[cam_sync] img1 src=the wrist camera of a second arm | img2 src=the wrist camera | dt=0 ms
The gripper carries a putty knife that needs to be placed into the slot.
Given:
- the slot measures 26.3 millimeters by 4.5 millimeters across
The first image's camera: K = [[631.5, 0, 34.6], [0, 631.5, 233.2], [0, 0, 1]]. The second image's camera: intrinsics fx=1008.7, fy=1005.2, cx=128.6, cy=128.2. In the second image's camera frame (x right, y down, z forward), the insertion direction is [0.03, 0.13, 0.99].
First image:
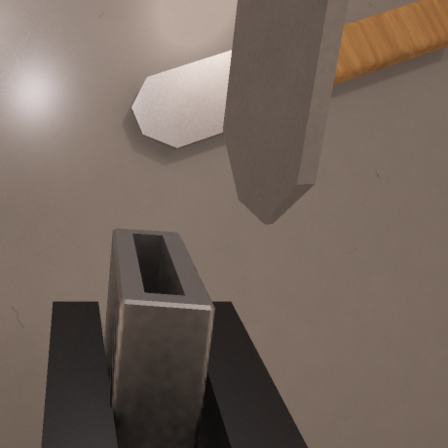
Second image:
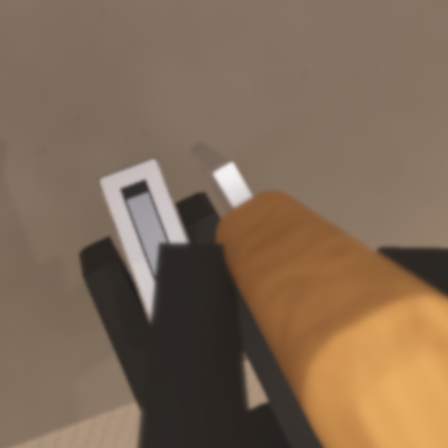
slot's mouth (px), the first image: (154, 259)
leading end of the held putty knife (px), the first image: (254, 211)
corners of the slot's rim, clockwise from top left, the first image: (132, 233), (162, 235), (185, 295), (144, 292)
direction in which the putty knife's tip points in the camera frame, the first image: [0.01, 0.91, 0.40]
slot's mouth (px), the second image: (161, 260)
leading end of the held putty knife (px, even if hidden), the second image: (231, 208)
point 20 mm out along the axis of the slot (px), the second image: (161, 260)
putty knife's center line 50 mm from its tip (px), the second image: (275, 260)
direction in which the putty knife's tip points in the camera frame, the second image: [0.01, -0.03, 1.00]
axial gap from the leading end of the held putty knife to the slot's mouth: 6.6 mm
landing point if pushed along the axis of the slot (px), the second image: (228, 210)
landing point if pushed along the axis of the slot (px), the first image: (248, 258)
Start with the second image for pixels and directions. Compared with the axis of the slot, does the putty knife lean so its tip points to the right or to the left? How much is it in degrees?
left, 1.2 degrees
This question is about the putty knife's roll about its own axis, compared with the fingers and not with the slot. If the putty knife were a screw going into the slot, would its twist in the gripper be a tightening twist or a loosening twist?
It would be a loosening twist of 31.7 degrees.
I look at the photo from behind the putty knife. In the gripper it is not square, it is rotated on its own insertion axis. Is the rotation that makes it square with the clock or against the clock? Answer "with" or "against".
with
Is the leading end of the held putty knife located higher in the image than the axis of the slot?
yes
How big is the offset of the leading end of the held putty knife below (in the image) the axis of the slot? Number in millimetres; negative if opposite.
-8.0
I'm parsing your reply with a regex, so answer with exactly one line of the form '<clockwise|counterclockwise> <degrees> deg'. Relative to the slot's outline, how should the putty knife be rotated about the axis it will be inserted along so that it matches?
clockwise 10.1 deg
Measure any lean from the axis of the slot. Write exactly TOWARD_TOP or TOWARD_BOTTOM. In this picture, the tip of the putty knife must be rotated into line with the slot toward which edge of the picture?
TOWARD_BOTTOM
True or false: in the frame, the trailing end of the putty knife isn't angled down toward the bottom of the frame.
False
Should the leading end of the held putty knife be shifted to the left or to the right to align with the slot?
left
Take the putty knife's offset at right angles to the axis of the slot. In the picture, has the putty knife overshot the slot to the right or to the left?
It has overshot to the right.
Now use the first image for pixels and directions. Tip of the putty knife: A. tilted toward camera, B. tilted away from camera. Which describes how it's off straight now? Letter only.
B
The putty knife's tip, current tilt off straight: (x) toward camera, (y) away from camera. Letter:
y
